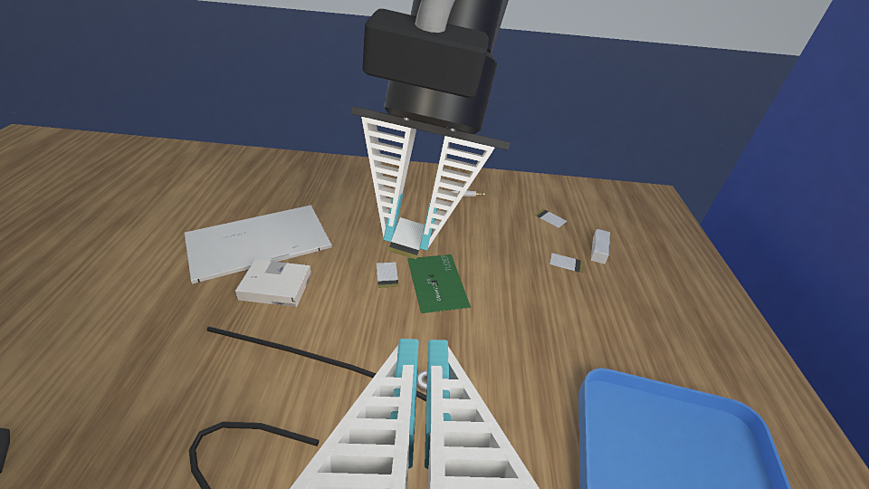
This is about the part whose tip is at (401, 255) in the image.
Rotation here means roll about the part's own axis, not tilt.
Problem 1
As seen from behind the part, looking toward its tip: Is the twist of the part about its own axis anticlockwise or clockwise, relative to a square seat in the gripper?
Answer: anticlockwise
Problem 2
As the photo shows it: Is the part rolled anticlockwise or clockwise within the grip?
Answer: clockwise
